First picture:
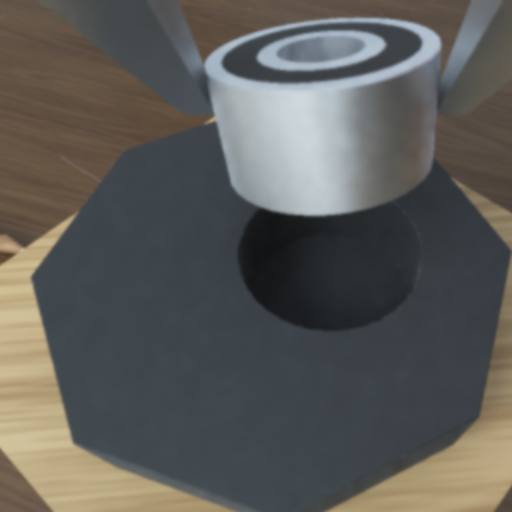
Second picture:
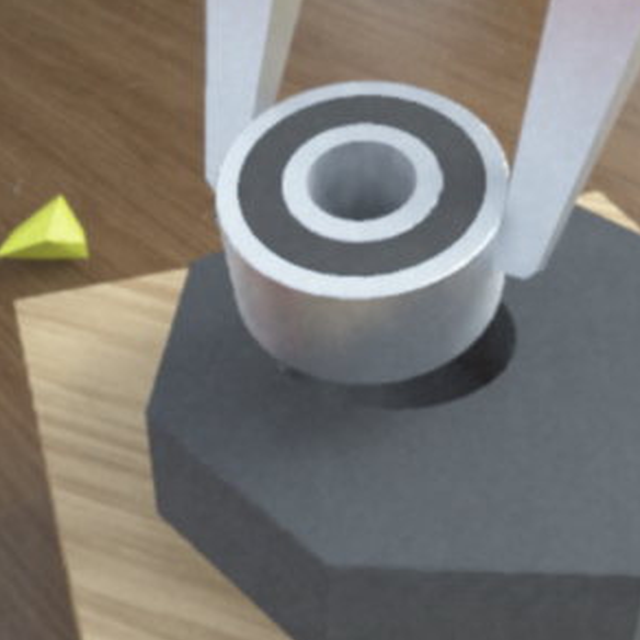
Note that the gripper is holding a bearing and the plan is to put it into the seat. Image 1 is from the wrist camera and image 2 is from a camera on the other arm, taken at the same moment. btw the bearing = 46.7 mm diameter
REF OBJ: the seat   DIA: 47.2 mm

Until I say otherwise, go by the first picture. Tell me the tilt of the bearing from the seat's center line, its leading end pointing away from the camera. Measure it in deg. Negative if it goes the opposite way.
-17
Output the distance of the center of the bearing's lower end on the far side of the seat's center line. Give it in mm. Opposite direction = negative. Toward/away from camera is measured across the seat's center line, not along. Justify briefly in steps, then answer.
The first picture: leading end at [329, 161], seat at [330, 249]
The second picture: leading end at [368, 271], seat at [392, 327]
Let g be the gap along the axis, d the offset away from the first picture's camera, and s the offset to the right in the first picture
s ≈ -0.5 mm
In the first picture it looks 20.1 mm out along the axis: 0.61 g + 0.79 d = 20.1
In the second picture it looks 9.7 mm out along the axis: 0.81 g - 0.53 d + 0.27 s = 9.7
Solving: g = 19.1 mm, d = 10.7 mm
So: +10.7
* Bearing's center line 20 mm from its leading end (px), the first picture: [322, 65]
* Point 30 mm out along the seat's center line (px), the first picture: [332, 156]
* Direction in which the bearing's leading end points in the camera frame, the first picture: [0.09, 0.70, 0.71]
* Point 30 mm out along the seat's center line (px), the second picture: [396, 189]
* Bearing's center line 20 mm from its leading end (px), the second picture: [362, 192]
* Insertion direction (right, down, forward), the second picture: [-0.03, 0.84, 0.53]
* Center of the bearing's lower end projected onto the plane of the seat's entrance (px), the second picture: [367, 358]
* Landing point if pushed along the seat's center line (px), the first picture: [329, 217]
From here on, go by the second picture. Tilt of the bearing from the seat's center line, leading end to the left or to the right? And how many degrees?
Right, 3°
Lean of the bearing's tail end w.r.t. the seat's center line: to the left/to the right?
Left
